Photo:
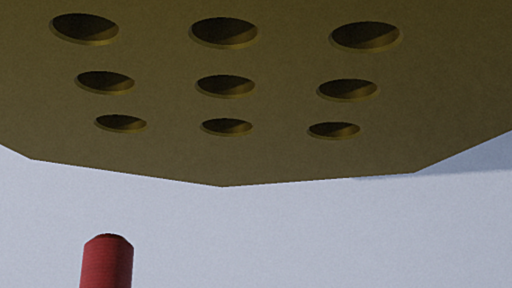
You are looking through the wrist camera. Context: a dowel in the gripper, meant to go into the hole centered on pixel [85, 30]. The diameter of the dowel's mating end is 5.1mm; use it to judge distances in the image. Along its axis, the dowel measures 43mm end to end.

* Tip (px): (109, 240)
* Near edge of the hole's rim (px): (86, 15)
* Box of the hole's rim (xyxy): [52, 14, 118, 44]
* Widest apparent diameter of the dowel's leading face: 33 px
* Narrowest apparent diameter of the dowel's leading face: 14 px
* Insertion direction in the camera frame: [0.04, -0.90, 0.44]
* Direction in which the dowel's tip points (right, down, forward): [0.00, -0.78, 0.62]
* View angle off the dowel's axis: 66°
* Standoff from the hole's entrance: 17.6 mm
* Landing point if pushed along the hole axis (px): (125, 79)
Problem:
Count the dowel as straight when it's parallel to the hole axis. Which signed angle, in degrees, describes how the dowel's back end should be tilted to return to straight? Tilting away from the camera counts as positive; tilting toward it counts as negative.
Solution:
+13°
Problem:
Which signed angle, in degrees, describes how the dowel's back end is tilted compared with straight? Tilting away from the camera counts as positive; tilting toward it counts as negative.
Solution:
-13°
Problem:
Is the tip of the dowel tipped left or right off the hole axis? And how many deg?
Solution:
0°
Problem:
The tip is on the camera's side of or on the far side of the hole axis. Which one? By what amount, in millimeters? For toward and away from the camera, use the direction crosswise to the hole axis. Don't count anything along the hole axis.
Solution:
11.4 mm to the far side
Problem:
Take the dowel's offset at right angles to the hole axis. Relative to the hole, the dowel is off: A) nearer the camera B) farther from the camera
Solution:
B
